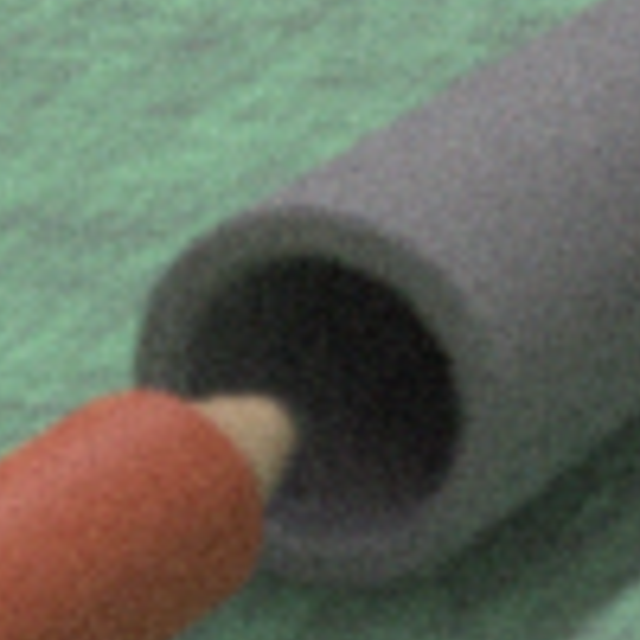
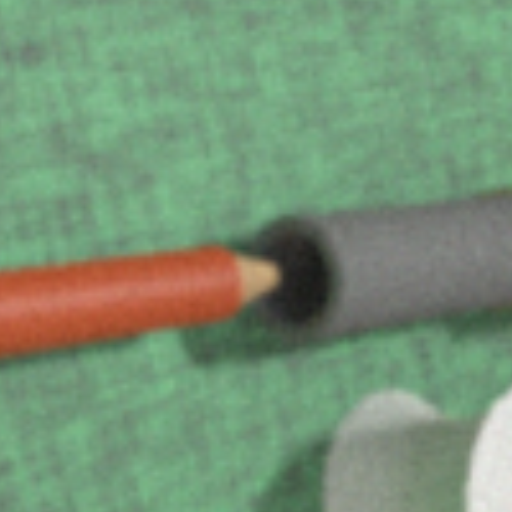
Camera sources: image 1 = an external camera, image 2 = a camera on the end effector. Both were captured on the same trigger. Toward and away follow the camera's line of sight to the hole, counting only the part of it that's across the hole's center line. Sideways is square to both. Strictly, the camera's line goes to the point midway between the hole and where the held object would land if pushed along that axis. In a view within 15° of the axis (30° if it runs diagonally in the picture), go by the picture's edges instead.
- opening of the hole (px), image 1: (316, 402)
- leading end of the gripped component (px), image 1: (295, 407)
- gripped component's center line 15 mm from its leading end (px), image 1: (150, 506)
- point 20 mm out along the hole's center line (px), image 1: (119, 536)
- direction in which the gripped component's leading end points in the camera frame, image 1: [0.19, -0.29, 0.94]
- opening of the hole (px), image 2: (289, 279)
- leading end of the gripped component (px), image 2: (286, 273)
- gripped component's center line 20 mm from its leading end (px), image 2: (188, 287)
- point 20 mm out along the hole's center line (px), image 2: (192, 293)
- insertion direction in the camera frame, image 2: [0.80, -0.11, 0.59]
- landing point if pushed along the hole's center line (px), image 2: (287, 273)
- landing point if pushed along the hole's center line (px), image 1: (297, 407)
